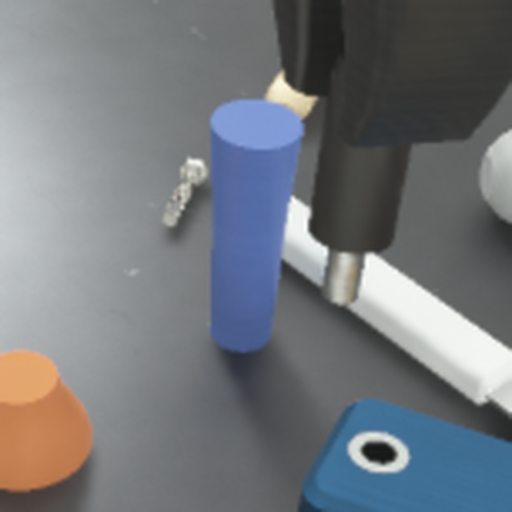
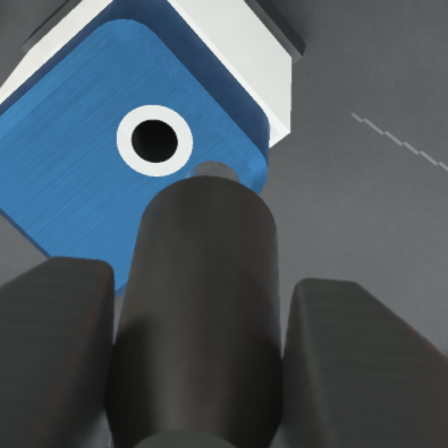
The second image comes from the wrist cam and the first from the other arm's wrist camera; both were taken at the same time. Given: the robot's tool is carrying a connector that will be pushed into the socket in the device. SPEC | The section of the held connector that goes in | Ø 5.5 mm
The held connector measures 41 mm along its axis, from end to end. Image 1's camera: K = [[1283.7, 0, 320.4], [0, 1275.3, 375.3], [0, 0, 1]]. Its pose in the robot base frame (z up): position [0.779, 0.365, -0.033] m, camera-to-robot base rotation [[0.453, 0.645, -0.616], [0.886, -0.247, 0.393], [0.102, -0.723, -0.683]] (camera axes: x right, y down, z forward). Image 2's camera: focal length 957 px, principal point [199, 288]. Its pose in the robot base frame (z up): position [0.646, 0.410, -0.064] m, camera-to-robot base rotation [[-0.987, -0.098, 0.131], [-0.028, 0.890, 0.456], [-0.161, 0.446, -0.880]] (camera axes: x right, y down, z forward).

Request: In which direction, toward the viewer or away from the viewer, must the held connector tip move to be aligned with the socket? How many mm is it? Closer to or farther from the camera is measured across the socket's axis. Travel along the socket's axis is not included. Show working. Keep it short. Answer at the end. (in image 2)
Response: Image 2: tip at [212, 182], socket at [154, 141]
Image 1: tip at [339, 298], socket at [378, 452]
Let g be the gap along the axis, d the offset away from image 2's camera, and s the offset to the right in image 2
s ≈ 7.3 mm
In image 2 it looks 2.0 mm out along the axis: 0.41 g + 0.91 d - 0.07 s = 2.0
In image 1 it looks 20.7 mm out along the axis: 0.77 g + 0.27 d + 0.58 s = 20.7
Solving: g = 24.2 mm, d = -8.2 mm
Answer: 8.2 mm away
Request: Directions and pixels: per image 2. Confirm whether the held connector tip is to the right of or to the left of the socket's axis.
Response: right
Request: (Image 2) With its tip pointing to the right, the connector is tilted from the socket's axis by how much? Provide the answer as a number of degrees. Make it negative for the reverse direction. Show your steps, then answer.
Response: Tip at [212, 182]
30 mm back along its center line: [196, 369]
If it were straight, that would be at [180, 362]
The difference has a component of 17.4 px to the right
At about 13.97 px/mm, that's 17.4 / 13.97 = 1.2 mm
Its back end leans asin(1.2 / 30) = 2° that way, so its tip points to the left
Answer: -2
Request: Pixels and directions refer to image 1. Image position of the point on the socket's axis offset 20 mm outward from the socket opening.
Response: [401, 349]
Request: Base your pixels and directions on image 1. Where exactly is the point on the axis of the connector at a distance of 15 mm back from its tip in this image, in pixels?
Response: [354, 207]
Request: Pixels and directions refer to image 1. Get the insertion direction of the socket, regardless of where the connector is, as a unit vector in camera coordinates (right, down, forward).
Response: [-0.14, 0.79, 0.60]
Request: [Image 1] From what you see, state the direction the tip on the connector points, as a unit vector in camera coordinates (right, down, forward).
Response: [-0.14, 0.81, 0.57]
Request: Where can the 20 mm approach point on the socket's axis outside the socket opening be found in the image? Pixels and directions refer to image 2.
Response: [130, 215]
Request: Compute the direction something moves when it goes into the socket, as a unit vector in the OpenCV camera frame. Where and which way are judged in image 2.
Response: [0.09, -0.52, 0.85]
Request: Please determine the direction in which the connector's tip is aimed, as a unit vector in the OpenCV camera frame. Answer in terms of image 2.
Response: [0.05, -0.54, 0.84]
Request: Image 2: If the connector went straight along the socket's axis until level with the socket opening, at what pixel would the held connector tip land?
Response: [228, 95]
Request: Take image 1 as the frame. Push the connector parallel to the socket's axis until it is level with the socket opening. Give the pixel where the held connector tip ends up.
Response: [316, 425]
